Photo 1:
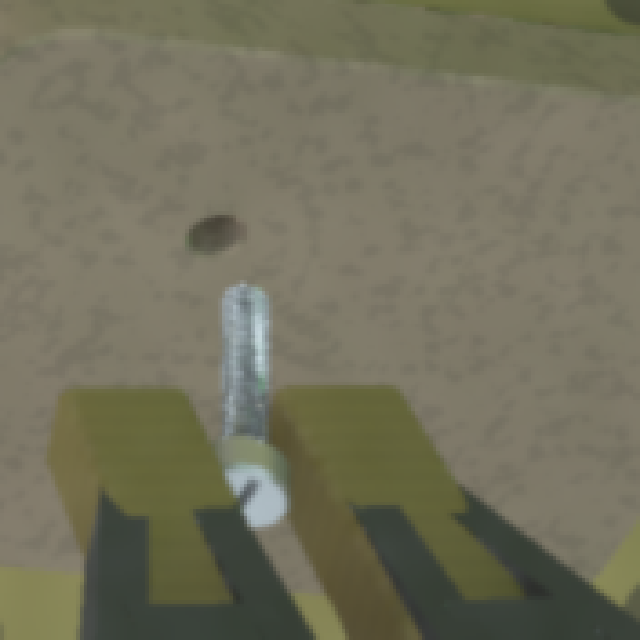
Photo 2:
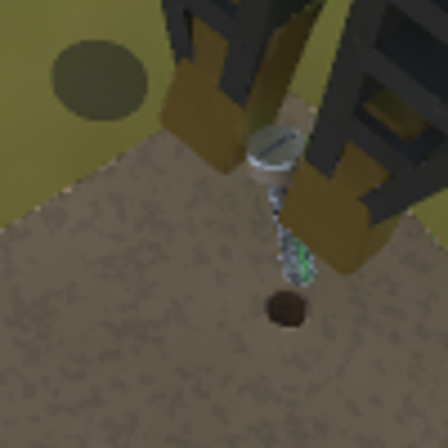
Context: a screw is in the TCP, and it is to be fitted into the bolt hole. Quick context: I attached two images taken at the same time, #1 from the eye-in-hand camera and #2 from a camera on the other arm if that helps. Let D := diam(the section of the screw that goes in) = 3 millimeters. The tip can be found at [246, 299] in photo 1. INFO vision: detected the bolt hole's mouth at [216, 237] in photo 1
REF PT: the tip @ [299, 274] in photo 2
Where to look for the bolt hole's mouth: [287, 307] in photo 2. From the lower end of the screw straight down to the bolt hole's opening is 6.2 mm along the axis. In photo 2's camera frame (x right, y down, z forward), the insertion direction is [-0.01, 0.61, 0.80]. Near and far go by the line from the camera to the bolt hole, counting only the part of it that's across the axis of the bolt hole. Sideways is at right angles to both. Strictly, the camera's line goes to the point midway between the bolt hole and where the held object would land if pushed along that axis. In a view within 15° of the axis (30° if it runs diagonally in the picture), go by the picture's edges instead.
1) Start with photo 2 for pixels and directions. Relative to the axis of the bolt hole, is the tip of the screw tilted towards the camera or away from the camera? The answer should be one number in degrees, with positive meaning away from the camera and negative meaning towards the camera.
-8
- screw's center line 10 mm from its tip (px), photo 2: [286, 201]
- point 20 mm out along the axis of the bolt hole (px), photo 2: [325, 203]
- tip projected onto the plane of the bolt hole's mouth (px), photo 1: [215, 235]
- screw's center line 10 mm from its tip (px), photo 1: [244, 409]
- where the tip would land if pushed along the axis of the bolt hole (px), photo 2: [288, 305]
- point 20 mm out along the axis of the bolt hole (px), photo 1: [324, 465]
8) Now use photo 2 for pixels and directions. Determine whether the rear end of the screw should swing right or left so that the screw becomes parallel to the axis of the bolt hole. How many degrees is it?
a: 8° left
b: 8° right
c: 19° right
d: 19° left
c
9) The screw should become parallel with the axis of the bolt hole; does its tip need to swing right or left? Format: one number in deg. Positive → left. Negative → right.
19
